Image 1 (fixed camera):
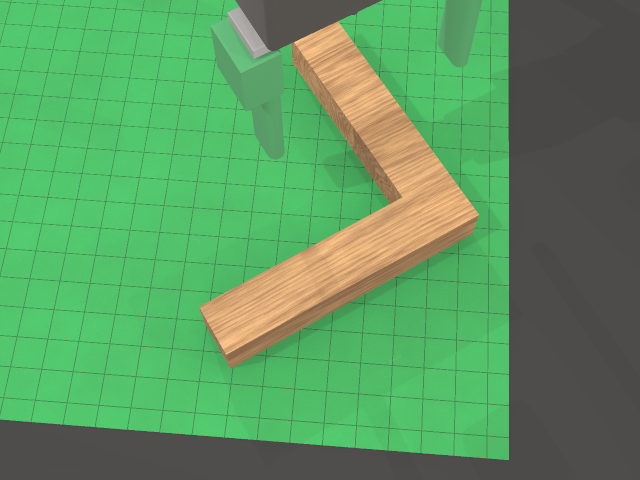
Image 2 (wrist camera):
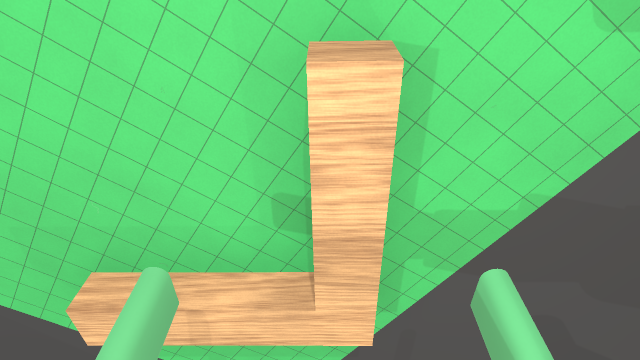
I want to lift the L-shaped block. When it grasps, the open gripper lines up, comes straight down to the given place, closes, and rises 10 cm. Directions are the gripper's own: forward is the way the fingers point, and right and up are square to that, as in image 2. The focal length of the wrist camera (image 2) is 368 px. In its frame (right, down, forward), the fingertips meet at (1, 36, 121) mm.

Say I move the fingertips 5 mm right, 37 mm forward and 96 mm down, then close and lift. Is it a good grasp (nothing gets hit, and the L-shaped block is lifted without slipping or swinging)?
No.

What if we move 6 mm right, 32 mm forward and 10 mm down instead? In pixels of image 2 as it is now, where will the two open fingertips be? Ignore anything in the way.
(220, 242) and (458, 244)

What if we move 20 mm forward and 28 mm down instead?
(205, 295) and (443, 297)

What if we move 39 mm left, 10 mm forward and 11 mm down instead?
(85, 285) and (352, 287)

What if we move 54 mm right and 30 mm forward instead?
(335, 228) and (586, 229)
